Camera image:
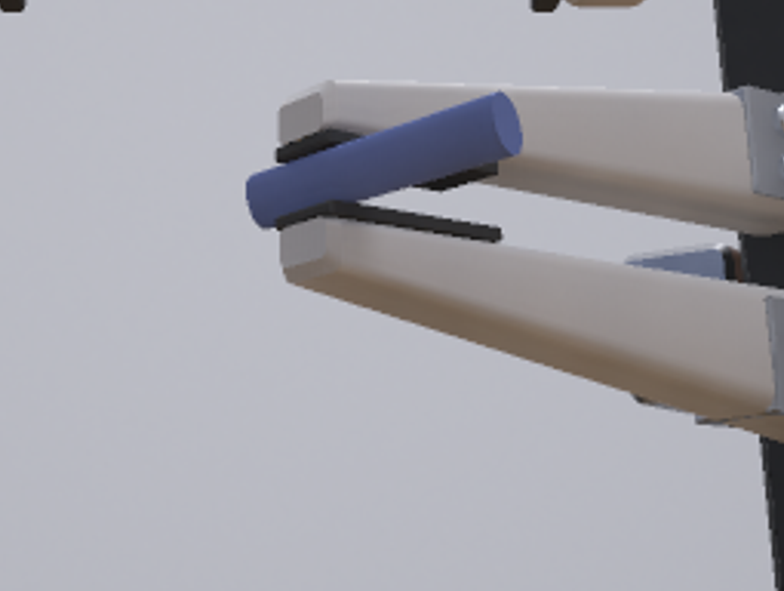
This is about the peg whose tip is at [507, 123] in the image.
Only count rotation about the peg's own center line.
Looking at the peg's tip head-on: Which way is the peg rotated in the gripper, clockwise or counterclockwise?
counterclockwise
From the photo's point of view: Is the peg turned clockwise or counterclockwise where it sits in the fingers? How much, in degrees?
counterclockwise, 17 degrees
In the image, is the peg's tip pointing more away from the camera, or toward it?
toward
